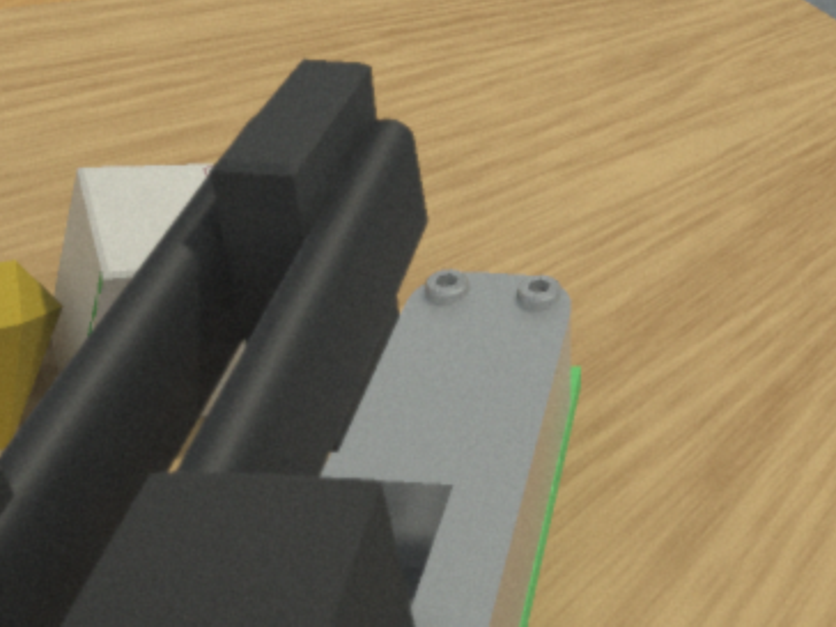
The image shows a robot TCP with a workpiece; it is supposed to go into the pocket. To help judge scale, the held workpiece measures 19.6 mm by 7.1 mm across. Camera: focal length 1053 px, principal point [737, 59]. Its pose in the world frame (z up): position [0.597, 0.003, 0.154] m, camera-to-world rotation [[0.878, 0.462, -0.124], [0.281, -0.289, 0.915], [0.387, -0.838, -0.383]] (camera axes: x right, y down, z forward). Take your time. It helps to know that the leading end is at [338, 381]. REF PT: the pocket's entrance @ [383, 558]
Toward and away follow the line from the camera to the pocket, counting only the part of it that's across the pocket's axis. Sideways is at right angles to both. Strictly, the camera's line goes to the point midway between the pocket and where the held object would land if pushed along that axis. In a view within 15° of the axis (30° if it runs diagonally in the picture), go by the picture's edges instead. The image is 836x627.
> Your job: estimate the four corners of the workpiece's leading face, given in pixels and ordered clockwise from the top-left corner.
[342, 321], [392, 324], [334, 451], [276, 447]
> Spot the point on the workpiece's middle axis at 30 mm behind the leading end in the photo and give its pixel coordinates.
[302, 144]
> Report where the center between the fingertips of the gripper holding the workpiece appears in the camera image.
[339, 175]
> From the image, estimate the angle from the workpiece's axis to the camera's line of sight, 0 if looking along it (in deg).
47 degrees
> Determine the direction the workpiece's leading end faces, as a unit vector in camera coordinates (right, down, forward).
[-0.06, 0.88, 0.47]
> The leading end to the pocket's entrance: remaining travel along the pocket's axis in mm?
24.6 mm
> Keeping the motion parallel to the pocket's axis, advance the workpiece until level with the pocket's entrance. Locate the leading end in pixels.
[358, 547]
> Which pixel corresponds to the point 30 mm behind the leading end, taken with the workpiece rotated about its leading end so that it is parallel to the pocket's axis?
[309, 134]
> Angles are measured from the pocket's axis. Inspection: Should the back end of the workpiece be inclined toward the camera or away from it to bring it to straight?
The back end should be inclined 3° away from the camera.
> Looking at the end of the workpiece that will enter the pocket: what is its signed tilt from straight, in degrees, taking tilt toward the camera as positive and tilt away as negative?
-3°
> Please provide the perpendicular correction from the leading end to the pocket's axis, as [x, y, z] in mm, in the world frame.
[3.4, -0.3, 1.1]
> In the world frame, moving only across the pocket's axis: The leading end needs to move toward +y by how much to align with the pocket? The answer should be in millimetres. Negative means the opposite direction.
-0.3
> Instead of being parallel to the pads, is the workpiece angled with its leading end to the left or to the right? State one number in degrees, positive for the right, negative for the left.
-2
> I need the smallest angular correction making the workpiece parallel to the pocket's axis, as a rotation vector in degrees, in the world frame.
[-3, -1, -1]
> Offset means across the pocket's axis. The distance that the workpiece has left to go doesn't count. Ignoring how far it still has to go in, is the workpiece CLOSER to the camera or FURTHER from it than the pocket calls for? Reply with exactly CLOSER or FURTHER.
FURTHER
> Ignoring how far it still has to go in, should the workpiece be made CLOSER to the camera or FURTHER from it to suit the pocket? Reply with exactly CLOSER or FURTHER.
CLOSER
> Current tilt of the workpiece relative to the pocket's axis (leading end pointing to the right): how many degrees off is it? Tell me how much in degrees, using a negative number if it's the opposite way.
1
